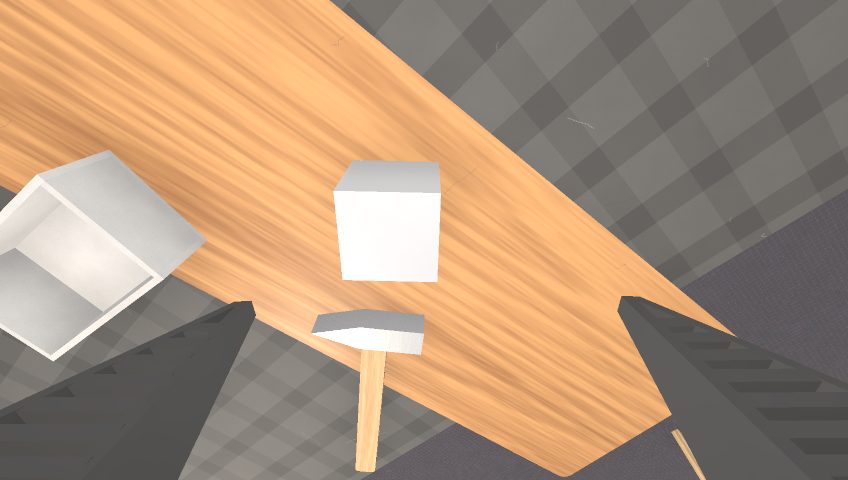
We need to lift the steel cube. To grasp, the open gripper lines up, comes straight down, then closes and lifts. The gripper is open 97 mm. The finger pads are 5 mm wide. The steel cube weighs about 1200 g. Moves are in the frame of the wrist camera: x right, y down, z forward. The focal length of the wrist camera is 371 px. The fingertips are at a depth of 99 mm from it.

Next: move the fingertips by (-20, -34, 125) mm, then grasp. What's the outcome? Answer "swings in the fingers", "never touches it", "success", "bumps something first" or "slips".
success

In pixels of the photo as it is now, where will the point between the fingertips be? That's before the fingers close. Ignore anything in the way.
(394, 212)

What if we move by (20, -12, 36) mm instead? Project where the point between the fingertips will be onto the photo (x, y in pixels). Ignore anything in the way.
(486, 254)

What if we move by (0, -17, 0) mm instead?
(434, 243)
